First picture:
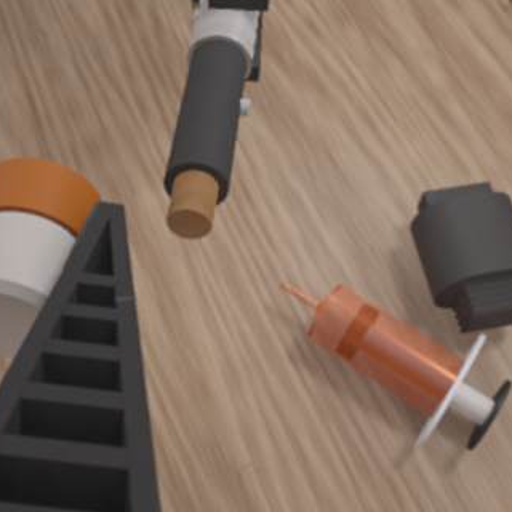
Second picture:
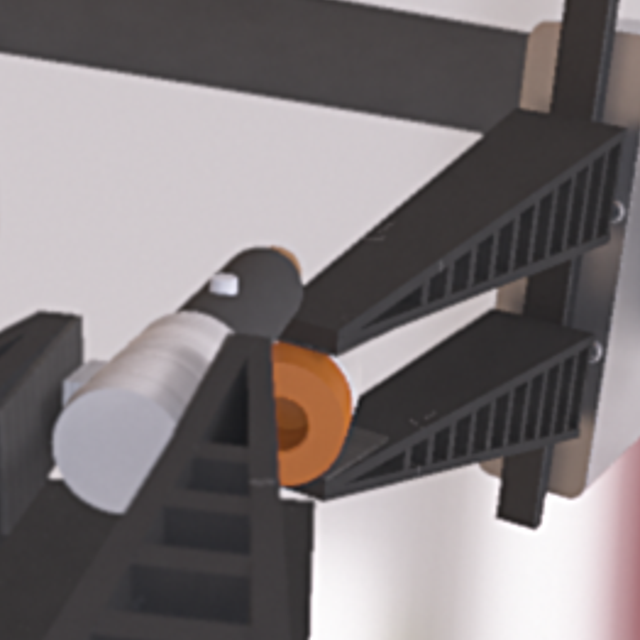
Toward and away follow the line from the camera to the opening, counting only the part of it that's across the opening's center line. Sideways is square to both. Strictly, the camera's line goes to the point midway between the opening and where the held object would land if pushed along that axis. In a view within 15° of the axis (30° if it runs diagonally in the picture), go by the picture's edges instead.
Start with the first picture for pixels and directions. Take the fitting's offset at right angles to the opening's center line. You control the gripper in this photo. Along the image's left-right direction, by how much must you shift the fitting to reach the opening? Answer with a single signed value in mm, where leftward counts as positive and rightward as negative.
+24 mm

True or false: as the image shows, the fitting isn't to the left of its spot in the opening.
True

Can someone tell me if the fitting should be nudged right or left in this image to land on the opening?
It should be nudged left.
